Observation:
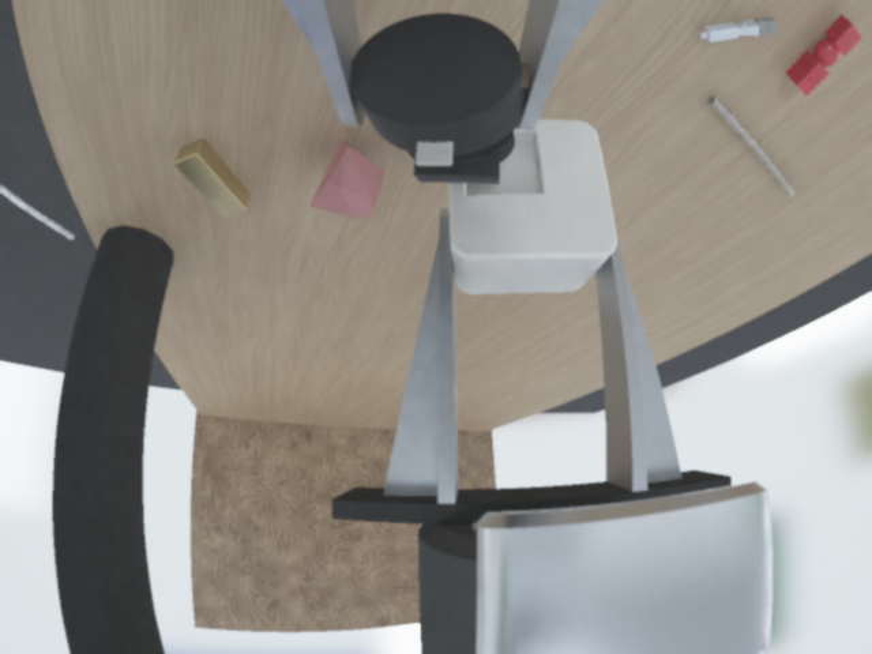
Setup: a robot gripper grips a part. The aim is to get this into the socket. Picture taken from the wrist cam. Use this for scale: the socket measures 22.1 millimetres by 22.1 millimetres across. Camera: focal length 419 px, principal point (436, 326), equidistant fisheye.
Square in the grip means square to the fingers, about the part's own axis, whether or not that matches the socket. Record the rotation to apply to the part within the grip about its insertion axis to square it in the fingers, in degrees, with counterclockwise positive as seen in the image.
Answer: +2.6°
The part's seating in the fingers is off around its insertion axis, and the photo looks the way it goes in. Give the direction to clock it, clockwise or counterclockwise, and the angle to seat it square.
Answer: counterclockwise, 2.6°
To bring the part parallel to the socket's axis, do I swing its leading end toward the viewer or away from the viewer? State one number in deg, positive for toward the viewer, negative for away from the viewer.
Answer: 13.5
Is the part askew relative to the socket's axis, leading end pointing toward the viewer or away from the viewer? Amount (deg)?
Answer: away, 13.5 degrees
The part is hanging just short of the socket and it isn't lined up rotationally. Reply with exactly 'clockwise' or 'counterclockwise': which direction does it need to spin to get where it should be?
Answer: counterclockwise
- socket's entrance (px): (502, 160)
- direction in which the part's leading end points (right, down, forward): [0.18, -0.06, 0.98]
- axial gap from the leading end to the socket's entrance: 6.0 mm
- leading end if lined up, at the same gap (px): (503, 149)
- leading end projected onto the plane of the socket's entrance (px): (462, 158)
